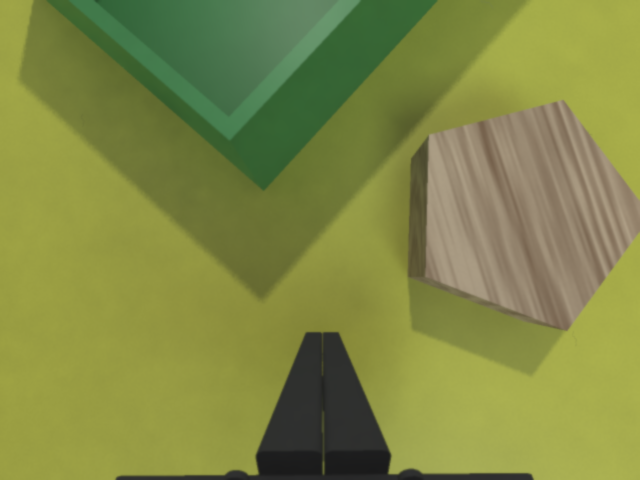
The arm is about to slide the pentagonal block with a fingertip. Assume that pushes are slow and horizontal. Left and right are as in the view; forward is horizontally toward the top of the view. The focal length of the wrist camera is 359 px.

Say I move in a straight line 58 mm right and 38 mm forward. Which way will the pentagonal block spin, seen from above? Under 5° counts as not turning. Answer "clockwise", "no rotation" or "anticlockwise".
no rotation
